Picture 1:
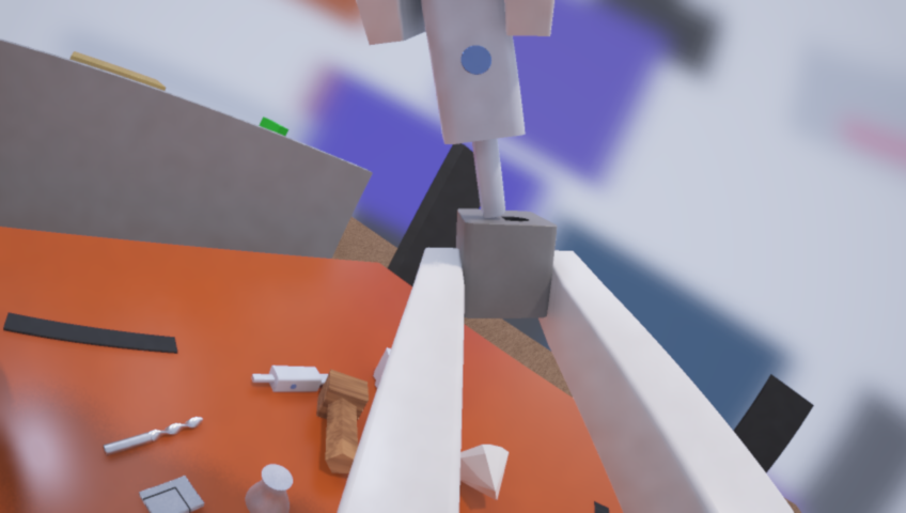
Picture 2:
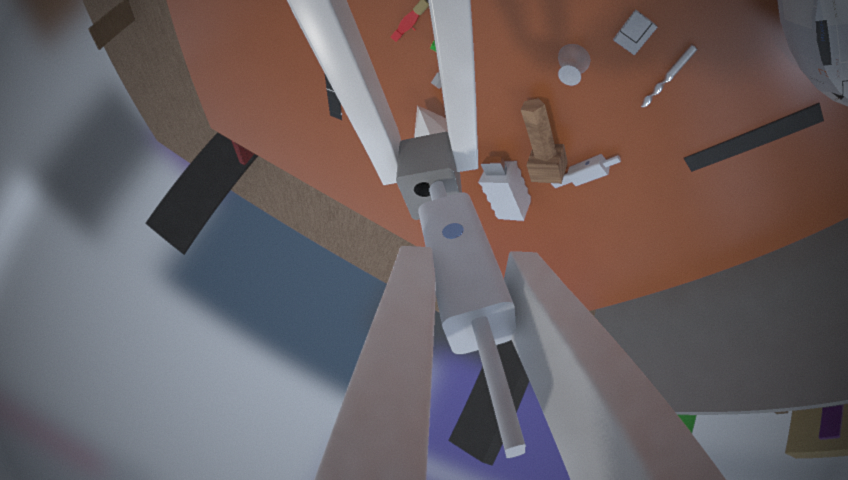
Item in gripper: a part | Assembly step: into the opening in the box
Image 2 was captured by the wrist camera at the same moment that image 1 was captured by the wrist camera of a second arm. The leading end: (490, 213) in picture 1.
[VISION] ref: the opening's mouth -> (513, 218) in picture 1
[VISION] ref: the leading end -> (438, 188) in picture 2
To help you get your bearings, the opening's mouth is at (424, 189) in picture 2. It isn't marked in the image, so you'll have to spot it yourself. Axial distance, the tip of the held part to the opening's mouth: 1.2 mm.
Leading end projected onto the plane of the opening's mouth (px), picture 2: (438, 186)
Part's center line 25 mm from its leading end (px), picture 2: (453, 234)

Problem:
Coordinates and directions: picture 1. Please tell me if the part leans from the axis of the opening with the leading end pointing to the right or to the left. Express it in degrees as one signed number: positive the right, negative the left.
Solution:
9

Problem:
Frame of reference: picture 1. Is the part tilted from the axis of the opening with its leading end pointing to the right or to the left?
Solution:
Right

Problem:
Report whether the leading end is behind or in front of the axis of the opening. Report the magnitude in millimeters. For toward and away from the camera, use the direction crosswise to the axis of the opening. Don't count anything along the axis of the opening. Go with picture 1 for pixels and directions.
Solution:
1.5 mm in front

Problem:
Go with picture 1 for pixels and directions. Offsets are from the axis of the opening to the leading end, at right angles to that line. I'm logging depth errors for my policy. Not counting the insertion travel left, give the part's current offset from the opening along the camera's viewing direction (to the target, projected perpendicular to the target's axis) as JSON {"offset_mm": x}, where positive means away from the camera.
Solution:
{"offset_mm": -1.5}

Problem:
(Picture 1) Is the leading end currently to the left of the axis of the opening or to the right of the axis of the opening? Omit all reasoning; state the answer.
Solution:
Left

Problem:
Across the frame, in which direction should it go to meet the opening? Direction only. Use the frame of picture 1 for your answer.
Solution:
right
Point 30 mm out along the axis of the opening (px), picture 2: (423, 260)

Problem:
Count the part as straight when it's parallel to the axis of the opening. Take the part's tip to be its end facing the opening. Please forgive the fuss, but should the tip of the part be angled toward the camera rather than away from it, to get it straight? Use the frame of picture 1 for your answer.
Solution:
Yes

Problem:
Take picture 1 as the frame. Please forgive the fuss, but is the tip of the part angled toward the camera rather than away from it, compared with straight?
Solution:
No
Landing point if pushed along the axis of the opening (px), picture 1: (490, 218)
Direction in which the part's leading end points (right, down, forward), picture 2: [-0.14, -0.66, 0.74]
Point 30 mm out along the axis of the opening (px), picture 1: (519, 89)
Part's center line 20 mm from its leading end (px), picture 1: (479, 125)

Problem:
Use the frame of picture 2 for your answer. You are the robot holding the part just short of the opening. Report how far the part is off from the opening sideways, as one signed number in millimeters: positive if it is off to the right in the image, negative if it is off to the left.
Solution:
+5.1 mm
